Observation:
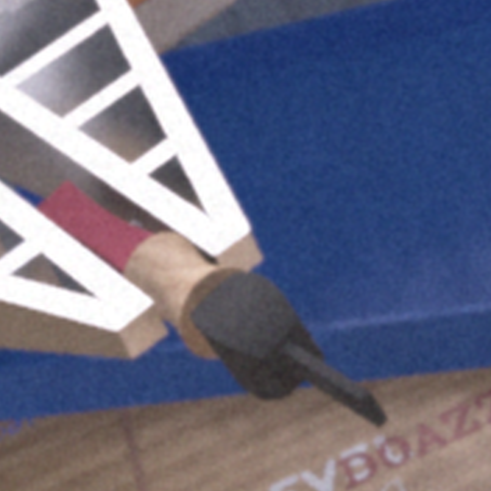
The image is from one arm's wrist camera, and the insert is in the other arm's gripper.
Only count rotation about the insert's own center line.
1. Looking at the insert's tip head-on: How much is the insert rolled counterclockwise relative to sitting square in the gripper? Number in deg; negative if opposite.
8
